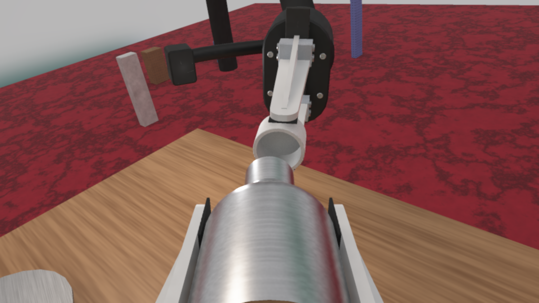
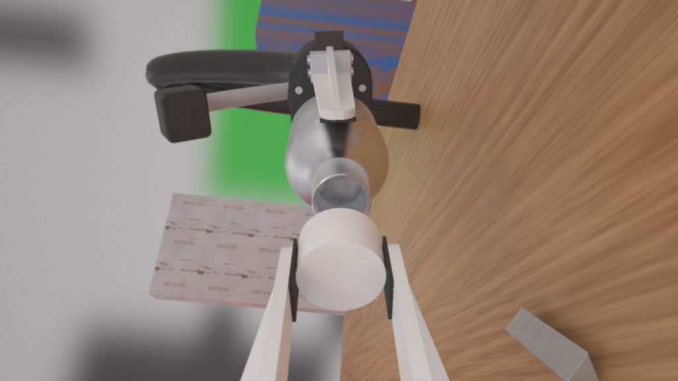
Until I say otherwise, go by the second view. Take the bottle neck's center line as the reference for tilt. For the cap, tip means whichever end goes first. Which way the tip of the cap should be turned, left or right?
It should be turned to the left.
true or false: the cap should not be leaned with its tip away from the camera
false
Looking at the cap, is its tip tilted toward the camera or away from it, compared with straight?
toward
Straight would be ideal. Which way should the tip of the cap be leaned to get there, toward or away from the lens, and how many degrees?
Away from the lens, 7°
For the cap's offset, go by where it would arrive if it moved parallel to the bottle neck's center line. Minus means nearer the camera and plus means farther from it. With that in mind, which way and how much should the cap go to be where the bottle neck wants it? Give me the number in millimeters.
-4.8 mm
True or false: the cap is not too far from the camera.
False
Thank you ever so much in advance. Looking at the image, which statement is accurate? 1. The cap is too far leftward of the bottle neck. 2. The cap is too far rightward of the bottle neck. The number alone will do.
1
